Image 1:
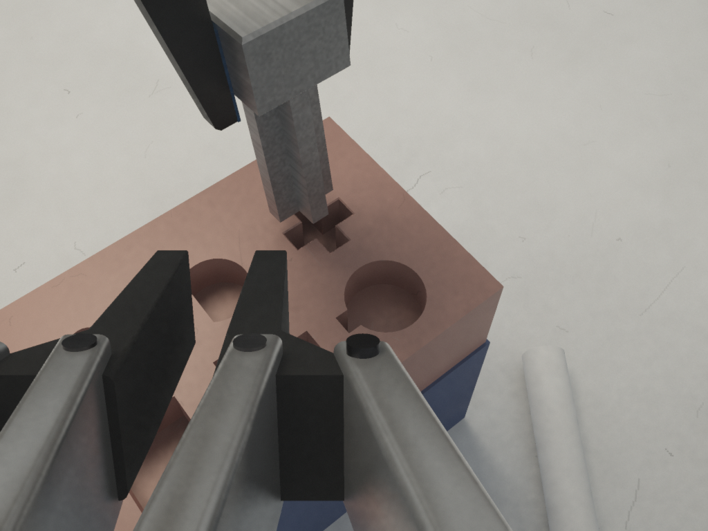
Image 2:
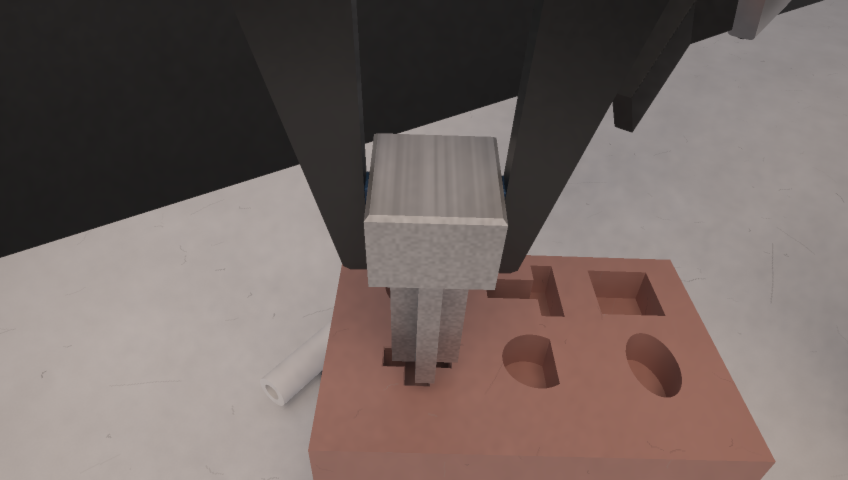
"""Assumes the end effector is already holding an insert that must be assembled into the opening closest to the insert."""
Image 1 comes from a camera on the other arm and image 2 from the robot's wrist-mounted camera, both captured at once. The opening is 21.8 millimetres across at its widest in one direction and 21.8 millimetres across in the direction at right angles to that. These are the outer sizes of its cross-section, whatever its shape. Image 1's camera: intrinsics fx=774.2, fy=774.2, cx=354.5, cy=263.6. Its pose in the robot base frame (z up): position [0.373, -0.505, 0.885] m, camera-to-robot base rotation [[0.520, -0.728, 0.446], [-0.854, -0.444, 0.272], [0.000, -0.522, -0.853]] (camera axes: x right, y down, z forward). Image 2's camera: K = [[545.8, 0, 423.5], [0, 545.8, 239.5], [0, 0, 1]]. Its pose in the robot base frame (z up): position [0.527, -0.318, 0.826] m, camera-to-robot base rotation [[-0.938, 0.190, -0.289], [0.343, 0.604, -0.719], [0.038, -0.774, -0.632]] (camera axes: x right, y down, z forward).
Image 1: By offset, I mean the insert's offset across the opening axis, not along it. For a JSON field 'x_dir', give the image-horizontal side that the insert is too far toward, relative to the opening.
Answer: left
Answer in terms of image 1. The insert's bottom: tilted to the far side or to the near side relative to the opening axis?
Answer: Near side
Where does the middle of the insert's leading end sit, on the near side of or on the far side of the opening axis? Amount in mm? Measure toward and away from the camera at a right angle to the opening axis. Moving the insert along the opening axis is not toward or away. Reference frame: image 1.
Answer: 3.1 mm to the far side
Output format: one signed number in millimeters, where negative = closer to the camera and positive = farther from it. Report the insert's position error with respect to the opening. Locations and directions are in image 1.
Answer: 3.1
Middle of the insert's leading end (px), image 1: [301, 200]
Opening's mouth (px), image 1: [318, 223]
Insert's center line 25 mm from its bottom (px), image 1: [289, 140]
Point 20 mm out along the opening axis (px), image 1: [315, 184]
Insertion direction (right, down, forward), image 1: [0.00, 0.52, 0.85]
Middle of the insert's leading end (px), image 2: [424, 353]
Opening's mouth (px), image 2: [417, 356]
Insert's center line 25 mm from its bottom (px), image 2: [427, 306]
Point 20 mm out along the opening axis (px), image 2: [419, 314]
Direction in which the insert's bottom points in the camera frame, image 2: [-0.03, 0.68, 0.74]
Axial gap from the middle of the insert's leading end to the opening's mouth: 8.2 mm
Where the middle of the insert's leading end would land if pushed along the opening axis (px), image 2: [423, 370]
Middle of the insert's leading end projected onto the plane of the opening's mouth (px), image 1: [303, 216]
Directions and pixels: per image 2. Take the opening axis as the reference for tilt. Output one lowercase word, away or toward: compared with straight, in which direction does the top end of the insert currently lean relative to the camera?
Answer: toward
